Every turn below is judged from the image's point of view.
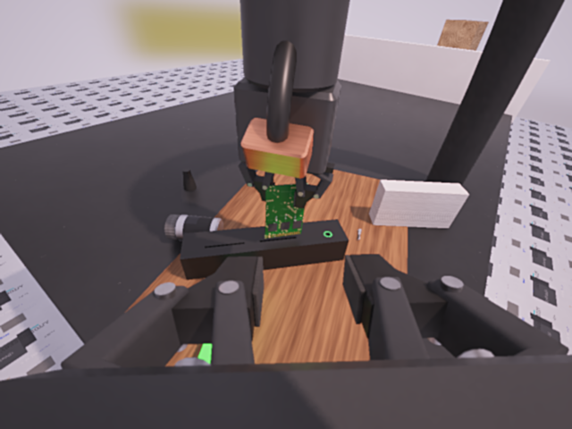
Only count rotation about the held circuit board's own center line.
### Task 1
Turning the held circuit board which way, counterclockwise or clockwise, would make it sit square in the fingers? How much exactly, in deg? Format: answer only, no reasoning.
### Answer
29° clockwise
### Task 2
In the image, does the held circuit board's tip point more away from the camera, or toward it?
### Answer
Away
